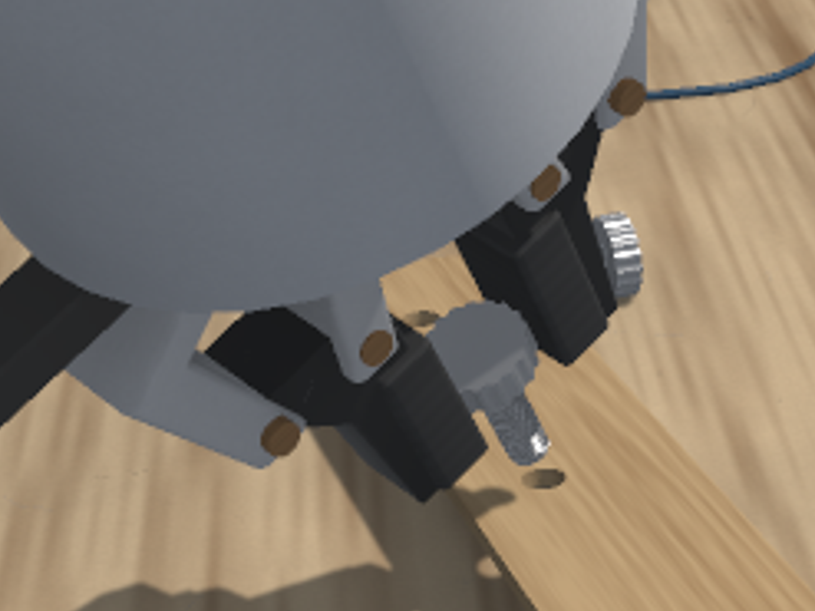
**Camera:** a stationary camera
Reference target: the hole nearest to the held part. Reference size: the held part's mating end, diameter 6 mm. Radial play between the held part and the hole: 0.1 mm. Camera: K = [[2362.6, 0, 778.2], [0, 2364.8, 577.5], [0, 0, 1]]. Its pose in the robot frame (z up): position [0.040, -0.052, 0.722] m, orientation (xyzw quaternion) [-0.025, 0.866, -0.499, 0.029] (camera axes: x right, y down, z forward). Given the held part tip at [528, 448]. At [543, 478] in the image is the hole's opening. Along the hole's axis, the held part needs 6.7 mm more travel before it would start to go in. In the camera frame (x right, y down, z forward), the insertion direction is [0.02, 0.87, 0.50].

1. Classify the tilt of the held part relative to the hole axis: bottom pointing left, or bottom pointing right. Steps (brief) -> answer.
Bottom at [528, 448]
20 mm back along its center line: [481, 360]
If it were straight, that would be at [516, 310]
The difference has a component of 38.9 px left
At about 7.86 px/mm, that's 38.9 / 7.86 = 4.9 mm
Its upper end leans asin(4.9 / 20) = 14° that way, so its bottom points right
So: right

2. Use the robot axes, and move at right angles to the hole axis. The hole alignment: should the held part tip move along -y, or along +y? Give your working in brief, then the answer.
Move right ≈ 1.6 mm, along [-0.98, -0.20, 0.00]
Move to the far side ≈ 3.7 mm, along [0.20, -0.98, 0.00]
y: 1.6 × -0.2 + 3.7 × -0.98 = -3.9 mm
So: -y

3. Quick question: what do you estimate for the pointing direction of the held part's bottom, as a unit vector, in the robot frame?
[-0.16, -0.48, -0.86]

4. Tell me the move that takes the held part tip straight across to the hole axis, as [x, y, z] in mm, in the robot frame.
[-0.9, -4.0, 0.0]

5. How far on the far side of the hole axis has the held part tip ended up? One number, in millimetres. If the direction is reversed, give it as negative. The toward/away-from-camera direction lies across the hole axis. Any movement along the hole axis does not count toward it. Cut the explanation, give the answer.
-3.7

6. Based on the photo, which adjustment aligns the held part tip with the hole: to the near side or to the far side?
far side

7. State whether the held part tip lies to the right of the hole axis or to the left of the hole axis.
left

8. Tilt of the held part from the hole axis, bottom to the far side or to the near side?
far side

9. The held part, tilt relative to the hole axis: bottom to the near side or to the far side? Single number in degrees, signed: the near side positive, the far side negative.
-27

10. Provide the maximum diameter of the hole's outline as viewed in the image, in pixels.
46 px

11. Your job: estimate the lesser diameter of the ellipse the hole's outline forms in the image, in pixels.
21 px

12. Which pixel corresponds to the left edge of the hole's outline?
[520, 480]

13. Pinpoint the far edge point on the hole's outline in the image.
[542, 468]

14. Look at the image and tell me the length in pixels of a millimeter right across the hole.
7.4

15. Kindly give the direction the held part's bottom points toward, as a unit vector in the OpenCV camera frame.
[0.21, 0.51, 0.83]

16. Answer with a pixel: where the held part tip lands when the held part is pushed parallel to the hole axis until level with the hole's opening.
[532, 492]
